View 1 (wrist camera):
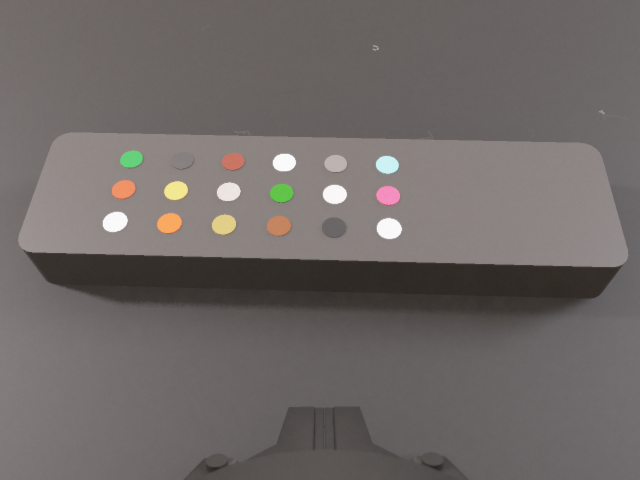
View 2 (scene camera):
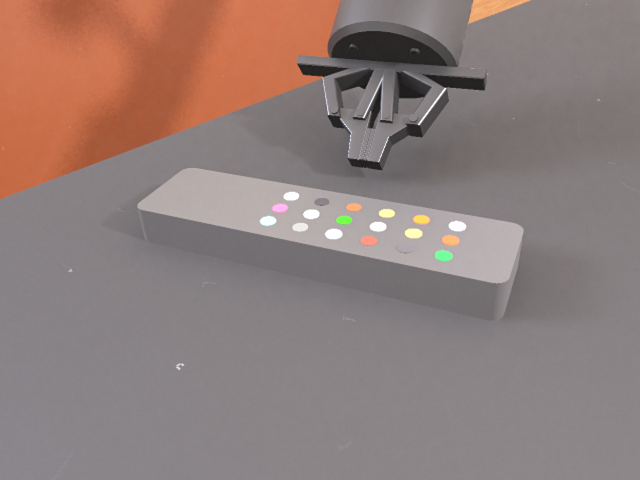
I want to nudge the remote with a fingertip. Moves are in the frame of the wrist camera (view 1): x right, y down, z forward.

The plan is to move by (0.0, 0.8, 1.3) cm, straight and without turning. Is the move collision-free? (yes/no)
no

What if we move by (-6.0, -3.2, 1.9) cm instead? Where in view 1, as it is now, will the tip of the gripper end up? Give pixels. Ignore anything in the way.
(108, 292)

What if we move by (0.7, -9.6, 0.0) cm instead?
(353, 43)
